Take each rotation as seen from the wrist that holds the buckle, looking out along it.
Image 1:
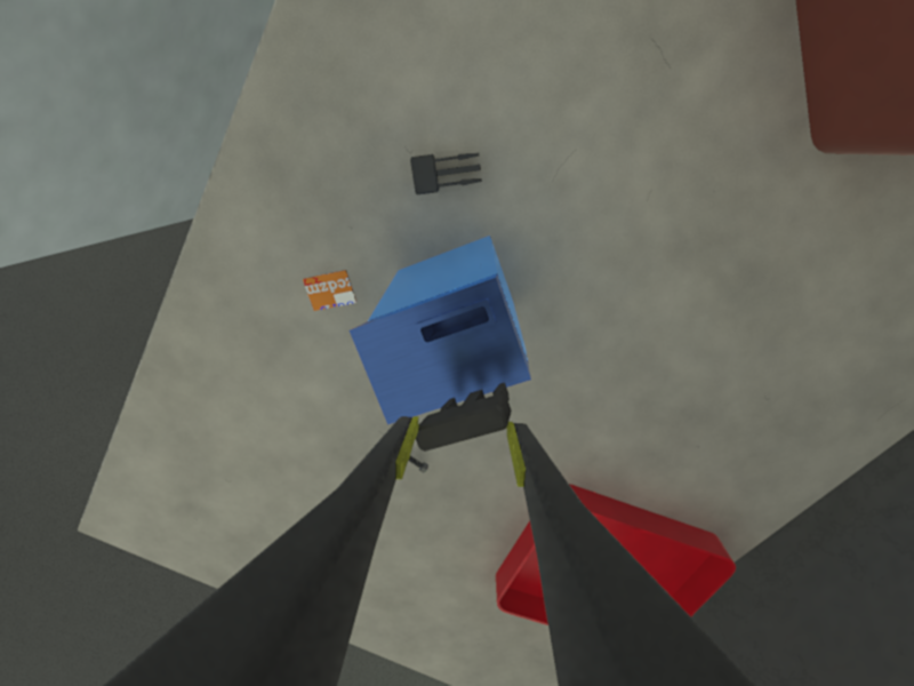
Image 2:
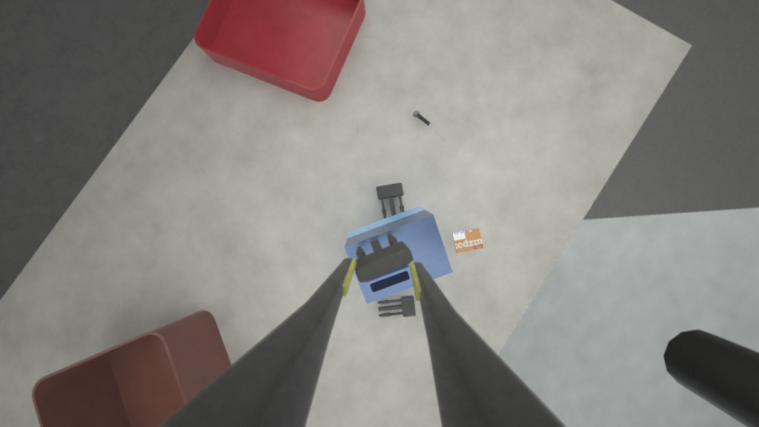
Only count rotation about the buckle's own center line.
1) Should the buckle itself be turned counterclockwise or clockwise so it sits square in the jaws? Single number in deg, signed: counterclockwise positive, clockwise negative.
-23
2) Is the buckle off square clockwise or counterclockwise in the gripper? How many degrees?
Counterclockwise, 23°
